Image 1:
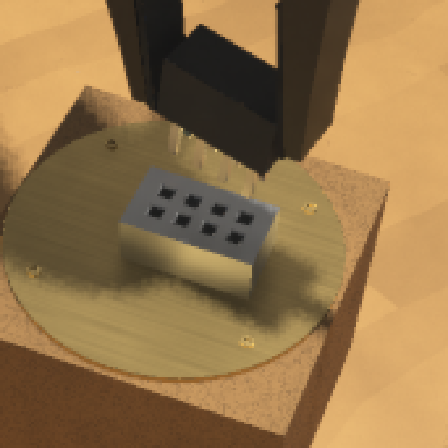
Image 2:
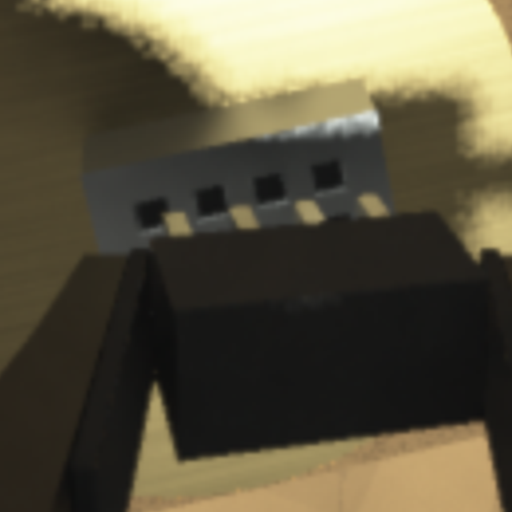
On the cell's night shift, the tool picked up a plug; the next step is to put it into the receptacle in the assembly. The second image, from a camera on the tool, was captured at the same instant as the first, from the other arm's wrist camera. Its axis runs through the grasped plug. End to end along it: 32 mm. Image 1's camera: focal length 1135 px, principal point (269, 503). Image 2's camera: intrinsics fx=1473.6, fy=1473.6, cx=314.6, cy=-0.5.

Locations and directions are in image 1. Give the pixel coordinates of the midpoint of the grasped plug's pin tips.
(217, 163)

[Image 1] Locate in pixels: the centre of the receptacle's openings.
(200, 214)

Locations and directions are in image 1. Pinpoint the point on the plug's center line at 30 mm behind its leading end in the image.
(236, 79)

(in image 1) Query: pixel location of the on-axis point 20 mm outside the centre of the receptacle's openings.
(203, 161)

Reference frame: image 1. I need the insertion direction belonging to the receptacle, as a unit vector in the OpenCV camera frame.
[-0.09, 0.50, 0.86]

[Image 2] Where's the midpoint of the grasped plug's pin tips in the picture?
(271, 243)

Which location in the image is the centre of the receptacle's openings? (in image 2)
(246, 224)

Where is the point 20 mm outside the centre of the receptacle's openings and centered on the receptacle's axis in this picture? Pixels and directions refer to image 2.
(257, 290)

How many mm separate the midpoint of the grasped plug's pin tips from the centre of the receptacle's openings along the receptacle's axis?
16.7 mm

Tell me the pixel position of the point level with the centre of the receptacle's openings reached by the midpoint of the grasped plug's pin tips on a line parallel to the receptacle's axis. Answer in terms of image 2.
(261, 191)

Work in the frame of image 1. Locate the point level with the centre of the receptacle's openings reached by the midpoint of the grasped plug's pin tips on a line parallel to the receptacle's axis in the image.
(215, 207)

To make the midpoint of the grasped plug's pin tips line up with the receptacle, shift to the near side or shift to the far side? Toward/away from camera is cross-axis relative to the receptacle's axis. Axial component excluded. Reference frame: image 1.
near side

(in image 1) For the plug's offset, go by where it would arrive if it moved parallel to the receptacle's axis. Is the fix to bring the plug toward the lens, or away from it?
Toward the lens, 3.0 mm.

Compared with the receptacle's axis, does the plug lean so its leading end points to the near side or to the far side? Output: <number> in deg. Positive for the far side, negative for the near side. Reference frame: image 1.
3

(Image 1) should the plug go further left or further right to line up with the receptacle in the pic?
further left

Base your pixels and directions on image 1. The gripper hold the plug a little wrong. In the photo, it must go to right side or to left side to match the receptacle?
Left side

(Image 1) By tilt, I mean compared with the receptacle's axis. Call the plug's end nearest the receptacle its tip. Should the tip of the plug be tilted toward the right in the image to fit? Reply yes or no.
yes

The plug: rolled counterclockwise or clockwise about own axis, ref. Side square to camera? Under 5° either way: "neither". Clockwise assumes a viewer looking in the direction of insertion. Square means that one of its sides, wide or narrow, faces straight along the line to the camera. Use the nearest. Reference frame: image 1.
clockwise

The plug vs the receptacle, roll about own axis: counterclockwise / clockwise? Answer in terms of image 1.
clockwise

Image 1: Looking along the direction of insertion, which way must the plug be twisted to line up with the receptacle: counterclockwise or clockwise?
counterclockwise
